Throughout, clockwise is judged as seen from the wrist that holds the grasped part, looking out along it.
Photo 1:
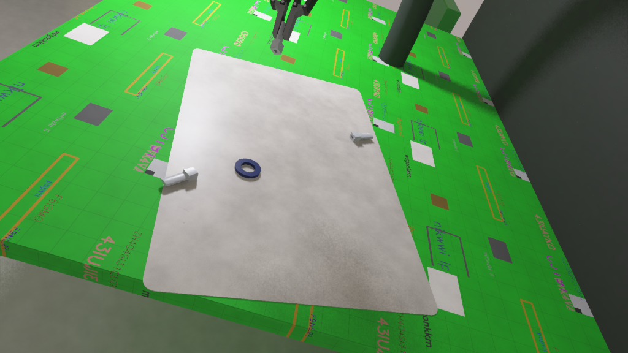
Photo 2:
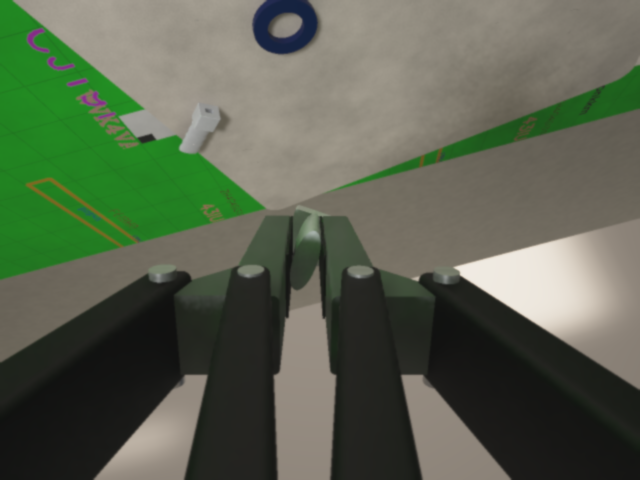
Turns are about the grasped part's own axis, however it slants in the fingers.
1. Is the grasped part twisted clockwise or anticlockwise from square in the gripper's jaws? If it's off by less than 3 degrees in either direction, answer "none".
clockwise
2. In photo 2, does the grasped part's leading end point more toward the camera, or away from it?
away
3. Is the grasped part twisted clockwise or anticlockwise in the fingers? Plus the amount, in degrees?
17.8 degrees clockwise
